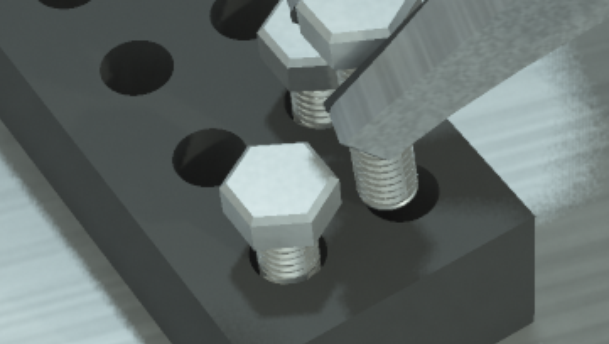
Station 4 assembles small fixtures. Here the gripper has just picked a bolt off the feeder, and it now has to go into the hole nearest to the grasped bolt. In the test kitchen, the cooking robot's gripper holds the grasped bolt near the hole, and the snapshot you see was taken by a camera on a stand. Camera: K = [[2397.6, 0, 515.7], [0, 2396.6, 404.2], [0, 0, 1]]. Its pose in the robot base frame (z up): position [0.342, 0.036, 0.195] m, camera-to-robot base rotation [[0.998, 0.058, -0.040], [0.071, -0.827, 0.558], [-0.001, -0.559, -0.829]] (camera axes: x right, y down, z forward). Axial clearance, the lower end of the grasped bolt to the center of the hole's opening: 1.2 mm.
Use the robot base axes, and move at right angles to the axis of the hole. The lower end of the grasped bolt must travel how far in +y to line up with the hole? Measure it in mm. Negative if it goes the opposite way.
0.4

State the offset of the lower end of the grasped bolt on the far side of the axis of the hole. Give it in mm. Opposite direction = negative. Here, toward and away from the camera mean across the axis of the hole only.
-0.3

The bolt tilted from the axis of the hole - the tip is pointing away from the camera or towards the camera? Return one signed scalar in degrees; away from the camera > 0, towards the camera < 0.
0.2

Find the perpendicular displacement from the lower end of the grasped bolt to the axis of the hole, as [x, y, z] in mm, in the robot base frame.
[1.2, 0.4, 0.0]

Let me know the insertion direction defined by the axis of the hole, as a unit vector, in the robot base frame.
[0.00, 0.00, -1.00]

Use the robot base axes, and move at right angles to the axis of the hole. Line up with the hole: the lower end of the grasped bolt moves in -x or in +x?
+x

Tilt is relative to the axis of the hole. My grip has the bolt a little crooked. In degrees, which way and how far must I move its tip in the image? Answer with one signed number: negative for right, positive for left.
3.1°

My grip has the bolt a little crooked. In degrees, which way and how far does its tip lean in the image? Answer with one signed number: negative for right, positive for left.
-3.1°

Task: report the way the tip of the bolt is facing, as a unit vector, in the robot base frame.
[0.05, 0.01, -1.00]
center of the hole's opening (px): [401, 192]
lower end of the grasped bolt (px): [387, 187]
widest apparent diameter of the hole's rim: 77 px
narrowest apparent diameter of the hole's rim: 60 px
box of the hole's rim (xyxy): [362, 162, 439, 222]
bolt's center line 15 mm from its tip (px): [371, 82]
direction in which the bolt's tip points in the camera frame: [0.06, 0.55, 0.83]
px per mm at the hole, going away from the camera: 8.2
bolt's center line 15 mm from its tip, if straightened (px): [380, 81]
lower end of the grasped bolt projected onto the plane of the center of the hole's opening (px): [388, 195]
